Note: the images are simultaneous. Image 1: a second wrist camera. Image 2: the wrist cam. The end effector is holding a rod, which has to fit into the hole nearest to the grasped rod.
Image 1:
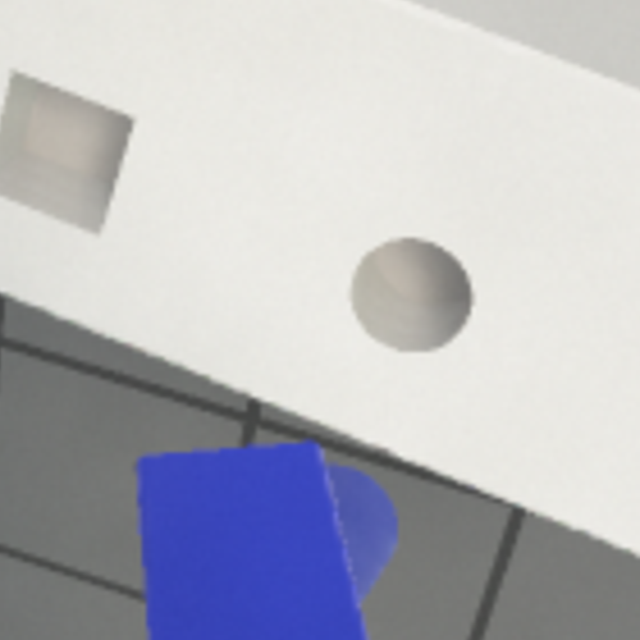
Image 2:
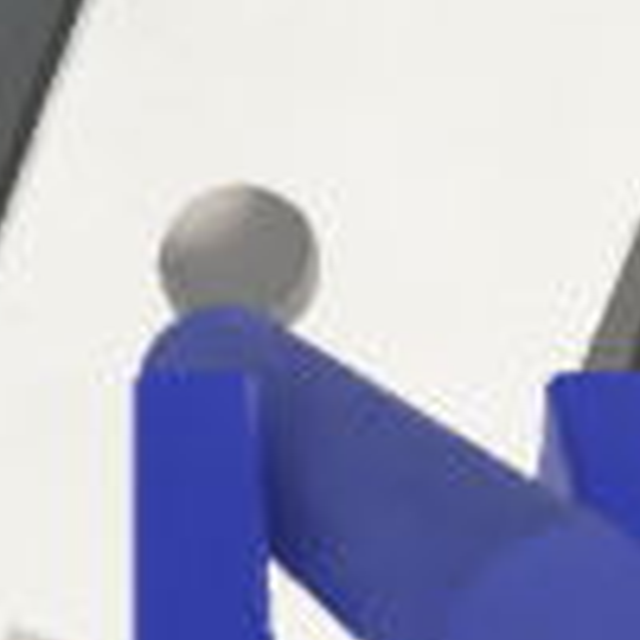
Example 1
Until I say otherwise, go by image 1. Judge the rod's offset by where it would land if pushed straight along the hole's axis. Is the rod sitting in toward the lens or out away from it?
out
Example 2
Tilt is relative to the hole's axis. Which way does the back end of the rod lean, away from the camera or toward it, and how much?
Toward the camera, 10 degrees.
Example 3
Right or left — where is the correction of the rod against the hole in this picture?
Left
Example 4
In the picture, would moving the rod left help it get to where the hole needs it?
Yes
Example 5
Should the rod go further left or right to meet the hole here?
left
